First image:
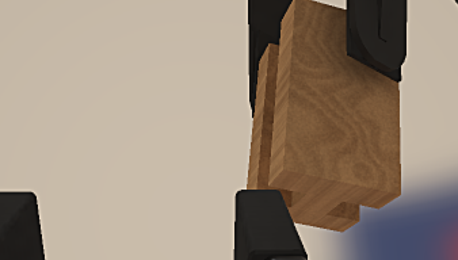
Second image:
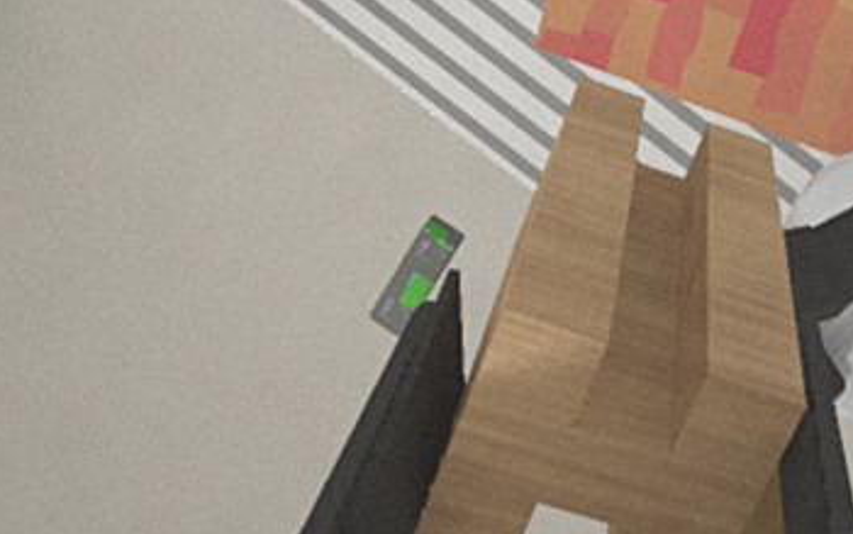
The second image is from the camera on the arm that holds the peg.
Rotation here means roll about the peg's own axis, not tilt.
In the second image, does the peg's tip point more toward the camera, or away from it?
Away

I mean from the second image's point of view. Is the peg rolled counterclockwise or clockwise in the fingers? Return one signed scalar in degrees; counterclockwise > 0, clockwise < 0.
-19

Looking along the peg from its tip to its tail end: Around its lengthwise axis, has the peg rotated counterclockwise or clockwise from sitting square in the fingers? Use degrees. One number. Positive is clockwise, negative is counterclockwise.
-19
